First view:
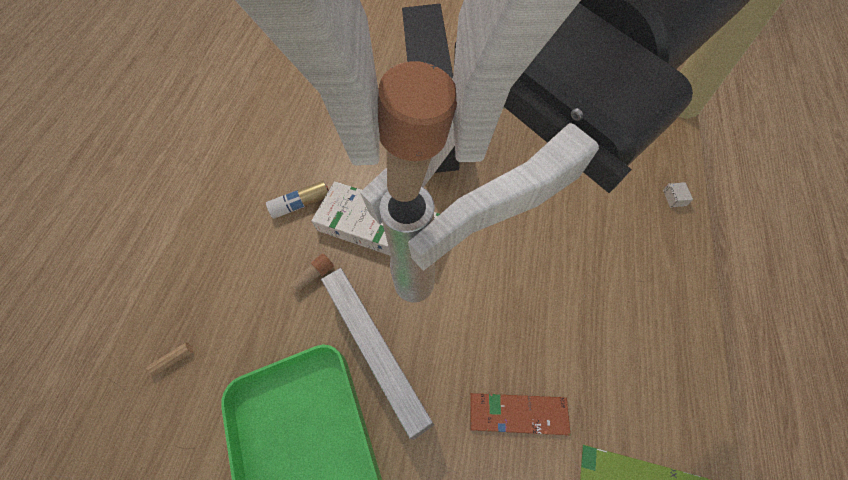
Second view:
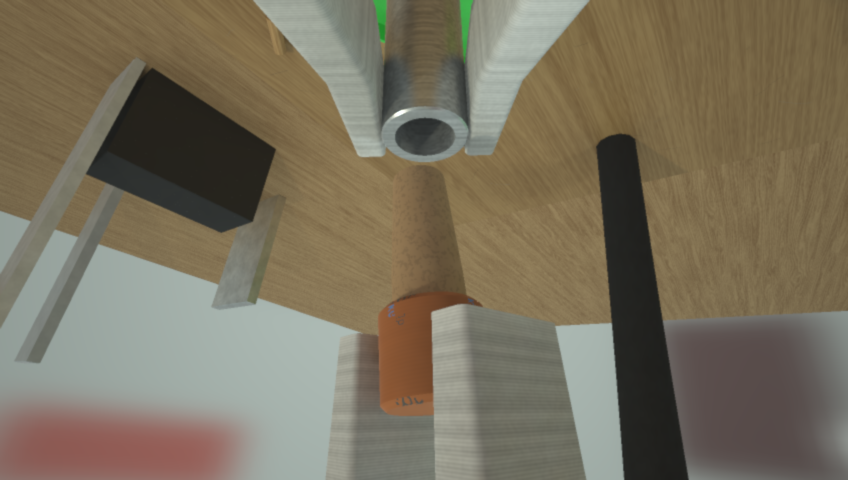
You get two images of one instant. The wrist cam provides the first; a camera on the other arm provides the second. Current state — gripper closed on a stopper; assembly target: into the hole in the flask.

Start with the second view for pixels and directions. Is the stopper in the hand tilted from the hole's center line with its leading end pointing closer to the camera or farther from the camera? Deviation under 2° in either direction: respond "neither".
Farther

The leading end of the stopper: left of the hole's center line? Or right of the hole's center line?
Left

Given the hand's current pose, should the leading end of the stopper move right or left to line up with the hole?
Right

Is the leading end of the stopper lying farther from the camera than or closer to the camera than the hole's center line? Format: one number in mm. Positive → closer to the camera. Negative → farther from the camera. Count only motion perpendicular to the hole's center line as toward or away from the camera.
0.5

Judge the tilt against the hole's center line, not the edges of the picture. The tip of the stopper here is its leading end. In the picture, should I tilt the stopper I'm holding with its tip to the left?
No

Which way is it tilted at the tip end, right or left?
left
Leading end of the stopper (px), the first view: (403, 186)
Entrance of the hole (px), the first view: (406, 206)
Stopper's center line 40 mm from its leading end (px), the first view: (416, 107)
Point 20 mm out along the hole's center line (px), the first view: (404, 179)
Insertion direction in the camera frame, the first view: [0.00, 0.36, 0.93]
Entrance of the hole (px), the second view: (425, 138)
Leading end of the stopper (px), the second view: (418, 181)
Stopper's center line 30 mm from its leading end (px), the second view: (430, 312)
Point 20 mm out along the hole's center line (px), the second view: (426, 214)
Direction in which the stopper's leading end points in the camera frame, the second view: [-0.08, -0.87, 0.49]
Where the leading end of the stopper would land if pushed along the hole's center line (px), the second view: (418, 136)
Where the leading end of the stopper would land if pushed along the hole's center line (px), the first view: (405, 202)
